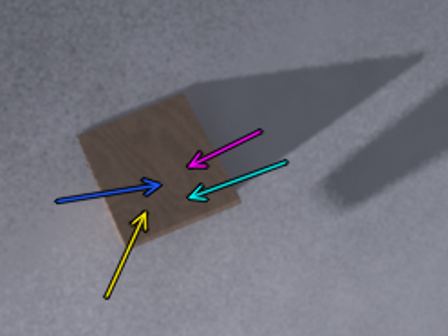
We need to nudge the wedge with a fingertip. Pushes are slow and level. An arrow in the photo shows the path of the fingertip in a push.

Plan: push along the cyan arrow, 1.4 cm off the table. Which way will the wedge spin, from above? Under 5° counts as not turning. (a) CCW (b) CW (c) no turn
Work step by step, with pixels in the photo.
The push goes from (285, 162) to (190, 197).
In the photo, it goes mostly left.
The center of mass is at (161, 183).
The push's line passes below the center of mass.
Pushing left, below the center of mass, turns it clockwise.
Answer: b
